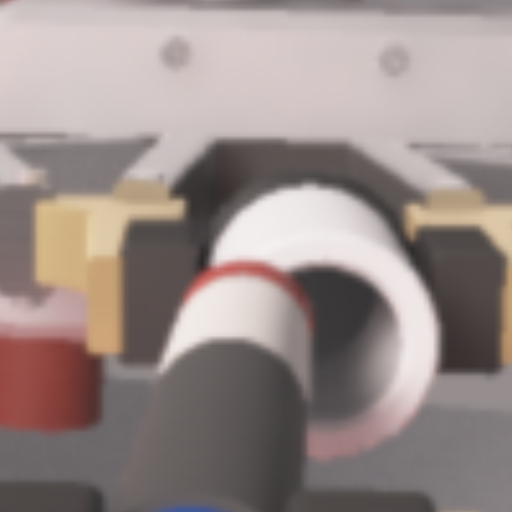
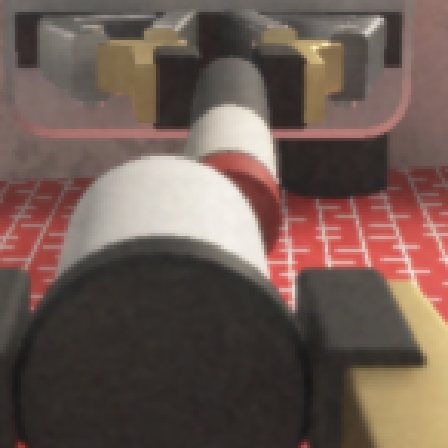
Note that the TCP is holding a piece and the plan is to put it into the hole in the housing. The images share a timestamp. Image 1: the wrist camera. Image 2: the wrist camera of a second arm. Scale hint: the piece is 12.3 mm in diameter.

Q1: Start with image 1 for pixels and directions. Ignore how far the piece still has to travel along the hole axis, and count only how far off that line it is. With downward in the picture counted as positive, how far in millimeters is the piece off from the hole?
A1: -3 mm
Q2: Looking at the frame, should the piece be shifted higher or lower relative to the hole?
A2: Lower
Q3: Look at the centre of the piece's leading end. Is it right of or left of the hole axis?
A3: Left
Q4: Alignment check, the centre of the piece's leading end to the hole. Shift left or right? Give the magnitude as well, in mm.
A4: Right, 7 mm
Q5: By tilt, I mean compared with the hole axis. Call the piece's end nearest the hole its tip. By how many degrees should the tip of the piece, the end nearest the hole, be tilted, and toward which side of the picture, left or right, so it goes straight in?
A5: 3° to the left
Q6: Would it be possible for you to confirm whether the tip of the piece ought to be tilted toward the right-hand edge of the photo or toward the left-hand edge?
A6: It ought to be tilted toward the left-hand edge.
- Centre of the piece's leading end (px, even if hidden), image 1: [246, 320]
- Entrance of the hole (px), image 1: [323, 346]
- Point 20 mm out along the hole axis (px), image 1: [335, 390]
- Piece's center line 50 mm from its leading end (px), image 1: [222, 445]
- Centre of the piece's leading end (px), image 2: [228, 223]
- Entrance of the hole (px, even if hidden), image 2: [162, 250]
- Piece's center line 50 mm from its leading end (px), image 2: [229, 133]
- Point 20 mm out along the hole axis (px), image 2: [162, 204]
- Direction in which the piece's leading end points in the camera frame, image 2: [-0.05, 0.22, -0.97]
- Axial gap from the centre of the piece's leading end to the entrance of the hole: 2 mm
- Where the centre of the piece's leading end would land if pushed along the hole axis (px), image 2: [229, 228]
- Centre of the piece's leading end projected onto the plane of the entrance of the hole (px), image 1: [246, 317]
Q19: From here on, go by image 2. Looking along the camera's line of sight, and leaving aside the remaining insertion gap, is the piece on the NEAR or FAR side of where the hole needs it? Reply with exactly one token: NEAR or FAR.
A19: NEAR
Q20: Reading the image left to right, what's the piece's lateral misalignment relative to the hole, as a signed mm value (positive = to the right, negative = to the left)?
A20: +8 mm
